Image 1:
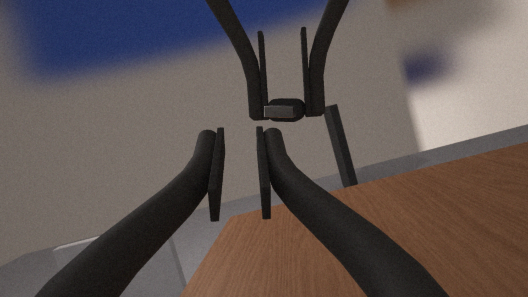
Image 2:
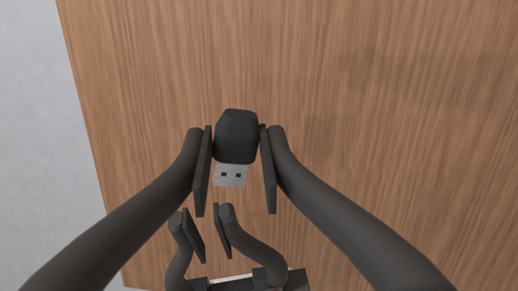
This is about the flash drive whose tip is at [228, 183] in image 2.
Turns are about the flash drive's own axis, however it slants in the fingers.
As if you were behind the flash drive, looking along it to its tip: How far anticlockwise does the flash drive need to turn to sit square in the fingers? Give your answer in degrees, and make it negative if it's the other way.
-5
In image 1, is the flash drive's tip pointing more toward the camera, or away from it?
toward
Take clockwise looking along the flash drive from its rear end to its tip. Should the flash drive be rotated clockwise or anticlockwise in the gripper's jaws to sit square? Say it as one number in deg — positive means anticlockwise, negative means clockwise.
-5
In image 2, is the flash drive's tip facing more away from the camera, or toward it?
away
